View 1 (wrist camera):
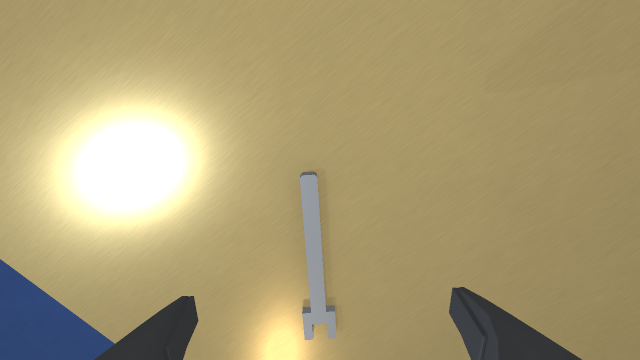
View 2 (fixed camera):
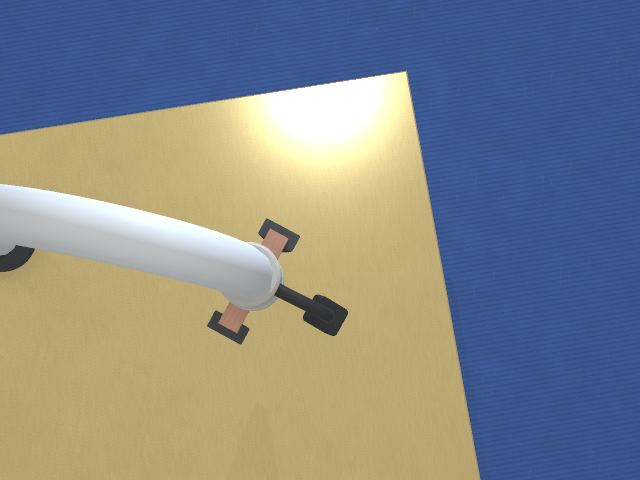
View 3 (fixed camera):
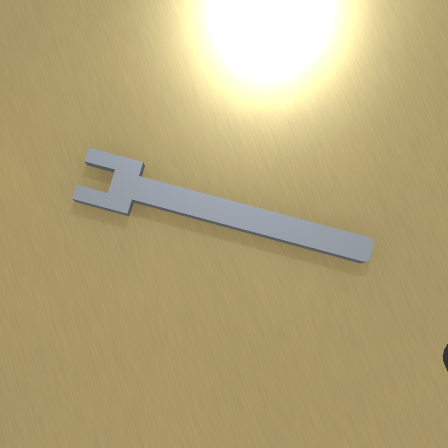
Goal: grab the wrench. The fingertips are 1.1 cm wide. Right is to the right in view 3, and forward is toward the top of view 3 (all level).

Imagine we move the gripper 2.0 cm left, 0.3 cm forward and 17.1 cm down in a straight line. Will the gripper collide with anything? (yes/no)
yes
